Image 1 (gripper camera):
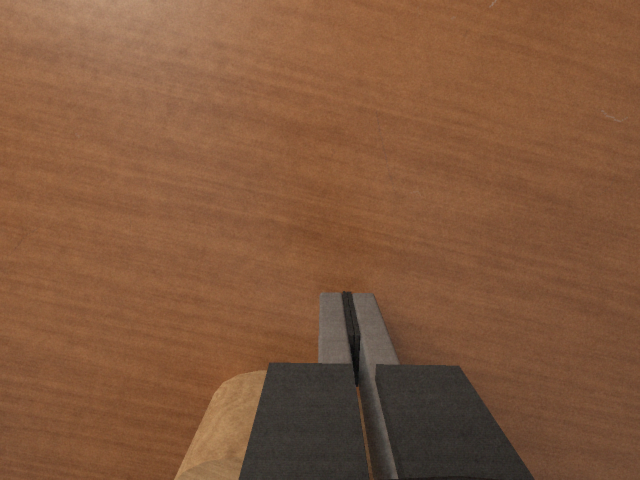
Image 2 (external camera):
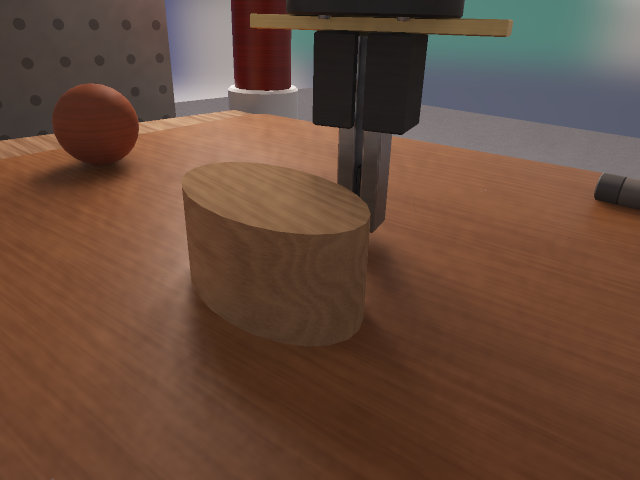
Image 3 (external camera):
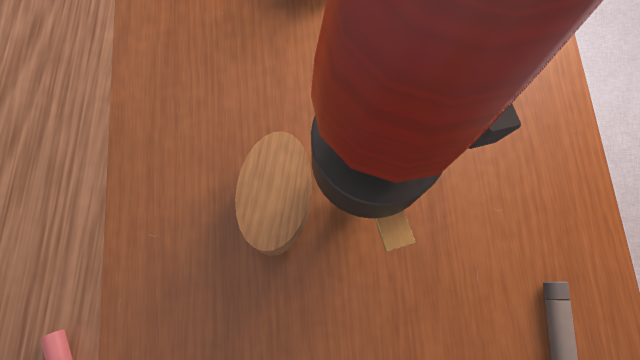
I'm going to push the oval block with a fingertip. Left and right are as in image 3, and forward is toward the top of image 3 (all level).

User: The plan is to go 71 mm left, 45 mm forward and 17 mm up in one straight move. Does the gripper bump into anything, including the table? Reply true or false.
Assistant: true
